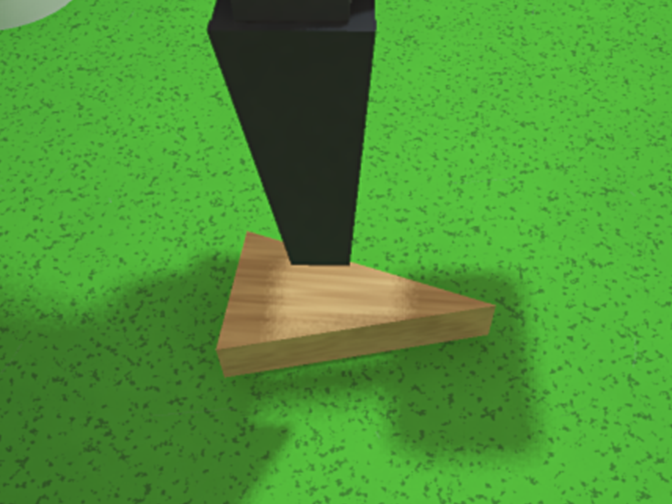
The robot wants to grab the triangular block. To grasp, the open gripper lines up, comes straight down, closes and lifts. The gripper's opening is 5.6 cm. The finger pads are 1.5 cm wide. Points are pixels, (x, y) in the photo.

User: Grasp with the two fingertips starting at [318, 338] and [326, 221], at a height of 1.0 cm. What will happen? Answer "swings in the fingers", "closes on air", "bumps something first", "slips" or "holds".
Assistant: bumps something first
